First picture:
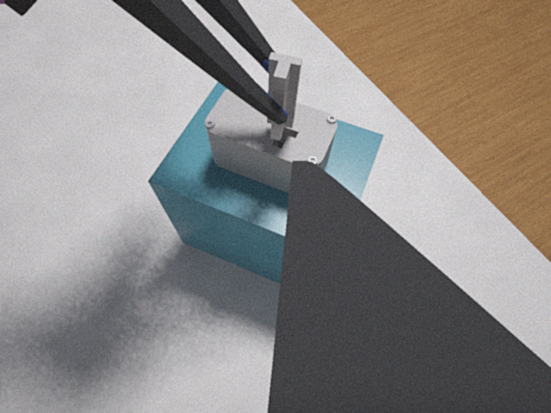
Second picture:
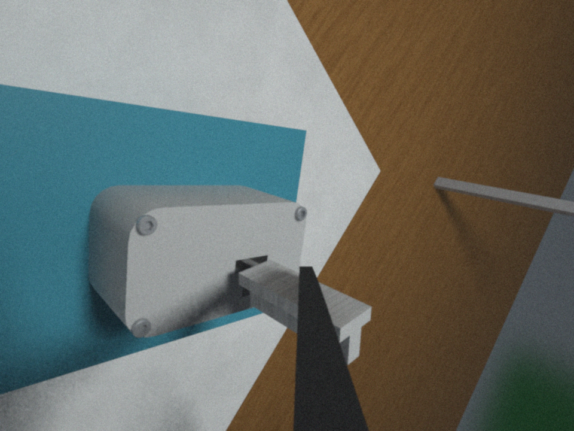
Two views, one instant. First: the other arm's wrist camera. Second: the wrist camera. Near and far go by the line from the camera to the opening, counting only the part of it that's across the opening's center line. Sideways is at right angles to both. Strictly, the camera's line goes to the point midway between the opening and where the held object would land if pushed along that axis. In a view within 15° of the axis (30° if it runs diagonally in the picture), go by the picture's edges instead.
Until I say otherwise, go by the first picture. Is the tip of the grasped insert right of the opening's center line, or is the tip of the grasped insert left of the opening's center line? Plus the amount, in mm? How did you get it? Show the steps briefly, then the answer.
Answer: Tip at [278, 129], opening at [281, 137]
Gap along the axis ≈ 7.0 mm
Pushed straight in, it lands at [278, 136]
Its miss has a component of 3.8 px left
Scale that way ≈ 1.5 px/mm
Offset = 3.8 / 1.5 = 2.5 mm
Answer: 2.5 mm left

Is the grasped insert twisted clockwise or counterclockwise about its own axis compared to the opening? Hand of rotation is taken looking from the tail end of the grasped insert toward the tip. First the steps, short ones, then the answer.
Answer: Across its tip, its midline runs from [265, 126] to [291, 132]
Matched to the opening, that would run from [266, 124] to [290, 133]
So it's rolled about 10° counterclockwise
Answer: counterclockwise

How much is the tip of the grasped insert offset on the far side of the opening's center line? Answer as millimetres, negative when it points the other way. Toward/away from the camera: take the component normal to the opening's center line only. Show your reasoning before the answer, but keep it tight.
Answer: The first picture: tip at [278, 129], opening at [281, 137]
The second picture: tip at [255, 284], opening at [250, 276]
Let g be the gap along the axis, d the offset away from the first picture's camera, and s the offset to the right in the first picture
s ≈ -2.5 mm
In the first picture it looks 5.0 mm out along the axis: 0.62 g + 0.78 d + 0.01 s = 5.0
In the second picture it looks 3.5 mm out along the axis: 0.71 g - 0.56 d + 0.42 s = 3.5
Solving: g = 7.1 mm, d = 0.8 mm
Answer: 0.8

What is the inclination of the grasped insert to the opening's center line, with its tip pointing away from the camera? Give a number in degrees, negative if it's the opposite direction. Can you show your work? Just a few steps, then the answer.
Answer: Tip at [278, 129]
50 mm back along its center line: [283, 67]
If it were straight, that would be at [280, 67]
The difference has a component of 0.2 px away from the camera
At about 1.33 px/mm, that's 0.2 / 1.33 = 0.2 mm
Its tail end leans asin(0.2 / 50) = 0° that way
Answer: 0

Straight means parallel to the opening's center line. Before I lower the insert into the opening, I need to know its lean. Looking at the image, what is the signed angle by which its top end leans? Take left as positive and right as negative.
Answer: -2°

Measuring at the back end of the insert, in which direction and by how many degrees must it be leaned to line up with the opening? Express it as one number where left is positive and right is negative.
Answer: +2°
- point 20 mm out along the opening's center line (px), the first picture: [282, 116]
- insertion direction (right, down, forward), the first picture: [-0.02, 0.47, 0.89]
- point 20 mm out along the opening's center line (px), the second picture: [280, 294]
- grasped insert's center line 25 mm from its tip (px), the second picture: [298, 308]
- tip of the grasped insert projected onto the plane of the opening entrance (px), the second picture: [245, 278]
